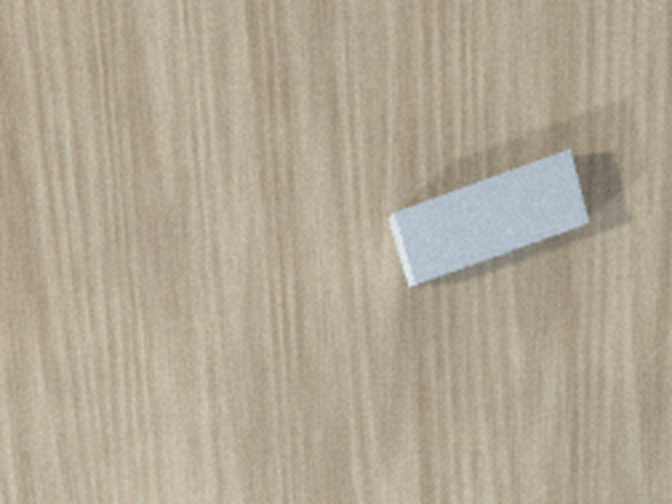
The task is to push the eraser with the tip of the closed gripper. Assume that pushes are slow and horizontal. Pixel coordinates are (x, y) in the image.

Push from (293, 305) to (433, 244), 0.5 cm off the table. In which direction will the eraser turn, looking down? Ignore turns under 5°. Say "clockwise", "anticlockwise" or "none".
none

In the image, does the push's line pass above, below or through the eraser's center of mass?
Through it

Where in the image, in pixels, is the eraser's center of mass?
(486, 220)

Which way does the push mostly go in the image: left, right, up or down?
right
